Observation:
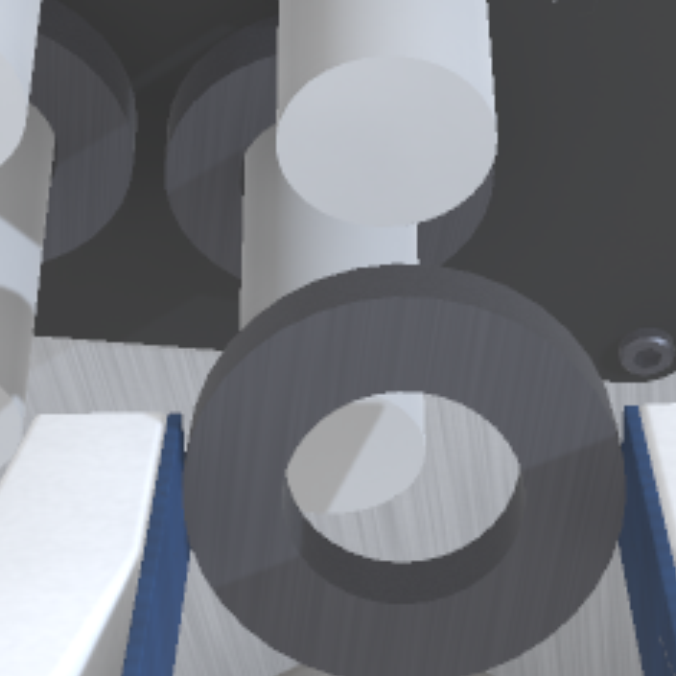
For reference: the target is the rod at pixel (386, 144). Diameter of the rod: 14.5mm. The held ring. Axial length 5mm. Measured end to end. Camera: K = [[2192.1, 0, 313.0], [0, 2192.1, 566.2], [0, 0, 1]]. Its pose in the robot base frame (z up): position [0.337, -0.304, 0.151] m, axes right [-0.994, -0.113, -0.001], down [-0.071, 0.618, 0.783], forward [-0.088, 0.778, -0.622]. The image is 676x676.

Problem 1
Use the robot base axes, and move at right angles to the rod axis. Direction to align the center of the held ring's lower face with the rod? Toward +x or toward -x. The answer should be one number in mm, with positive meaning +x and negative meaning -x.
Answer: 2

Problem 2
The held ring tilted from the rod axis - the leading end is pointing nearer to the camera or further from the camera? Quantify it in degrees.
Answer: further, 21°

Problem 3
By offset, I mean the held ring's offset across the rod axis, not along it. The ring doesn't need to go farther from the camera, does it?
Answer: No, it doesn't.

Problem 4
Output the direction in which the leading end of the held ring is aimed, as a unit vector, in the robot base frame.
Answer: [-0.06, 0.35, -0.94]

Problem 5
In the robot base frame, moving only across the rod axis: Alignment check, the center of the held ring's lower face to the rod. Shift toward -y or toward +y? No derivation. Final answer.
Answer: -y

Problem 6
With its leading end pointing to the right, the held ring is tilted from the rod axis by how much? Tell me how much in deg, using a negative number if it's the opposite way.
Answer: 0

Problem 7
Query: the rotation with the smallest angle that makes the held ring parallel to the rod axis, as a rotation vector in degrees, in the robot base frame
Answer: [-20, -4, 0]
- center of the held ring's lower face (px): [402, 461]
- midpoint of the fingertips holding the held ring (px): [402, 477]
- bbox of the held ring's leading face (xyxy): [188, 262, 617, 641]
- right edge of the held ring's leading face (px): [617, 454]
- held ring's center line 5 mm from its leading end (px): [403, 498]
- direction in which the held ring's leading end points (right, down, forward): [0.02, -0.51, 0.86]
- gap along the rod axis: 17 mm
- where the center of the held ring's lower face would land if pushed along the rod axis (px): [396, 282]
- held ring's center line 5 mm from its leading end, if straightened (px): [404, 519]
